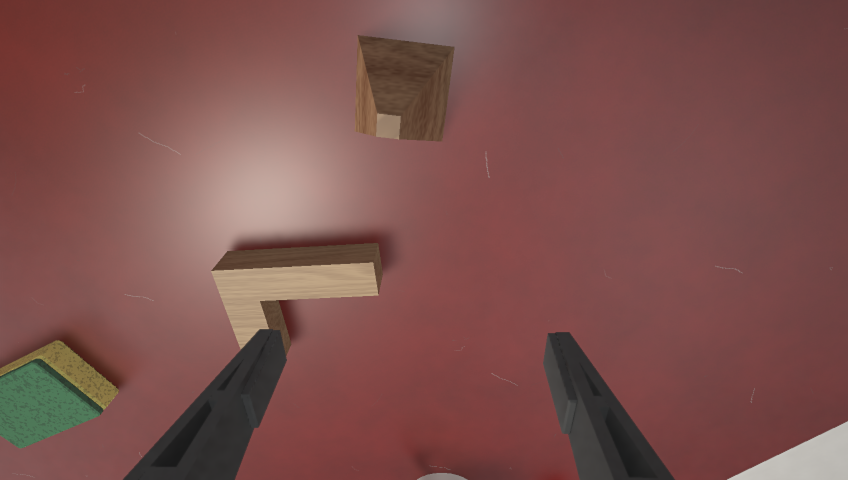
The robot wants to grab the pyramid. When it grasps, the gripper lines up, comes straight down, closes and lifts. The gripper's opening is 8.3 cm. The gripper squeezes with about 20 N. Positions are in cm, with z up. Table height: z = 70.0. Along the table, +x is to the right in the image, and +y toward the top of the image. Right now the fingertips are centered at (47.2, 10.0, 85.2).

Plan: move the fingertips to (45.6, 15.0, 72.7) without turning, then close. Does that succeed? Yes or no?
Yes
